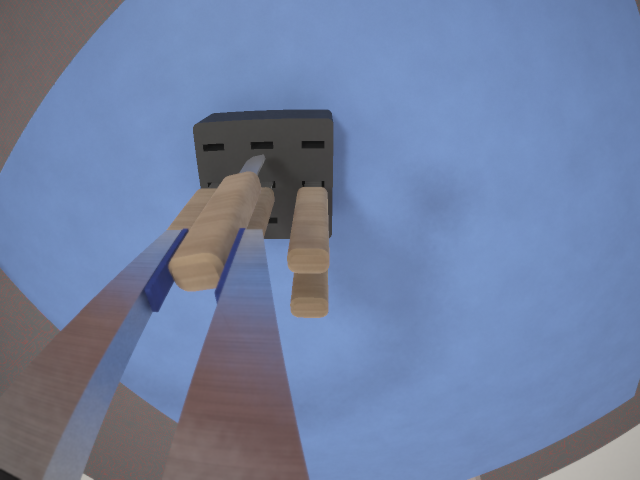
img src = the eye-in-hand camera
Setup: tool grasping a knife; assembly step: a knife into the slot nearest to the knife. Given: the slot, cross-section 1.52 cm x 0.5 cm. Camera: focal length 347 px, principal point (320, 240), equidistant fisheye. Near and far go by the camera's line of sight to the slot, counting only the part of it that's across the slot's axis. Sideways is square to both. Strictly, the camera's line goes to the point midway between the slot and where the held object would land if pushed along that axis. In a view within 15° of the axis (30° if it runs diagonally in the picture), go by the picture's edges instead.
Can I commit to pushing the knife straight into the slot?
No. Roll the knife 11.4 degrees clockwise, as seen from its back end. Move the knife 1.5 mm to the left and 1.9 mm toward the viewer. Then push it straight in.

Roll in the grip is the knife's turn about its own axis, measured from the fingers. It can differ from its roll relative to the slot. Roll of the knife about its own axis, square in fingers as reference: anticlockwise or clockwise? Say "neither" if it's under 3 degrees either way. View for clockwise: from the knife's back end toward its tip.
anticlockwise
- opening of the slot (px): (261, 145)
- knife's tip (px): (258, 156)
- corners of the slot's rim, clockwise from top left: (250, 142), (273, 141), (273, 148), (251, 149)
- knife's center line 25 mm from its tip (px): (251, 169)
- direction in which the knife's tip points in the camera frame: [0.00, -0.51, 0.86]
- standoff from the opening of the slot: 16.5 mm
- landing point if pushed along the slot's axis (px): (262, 148)
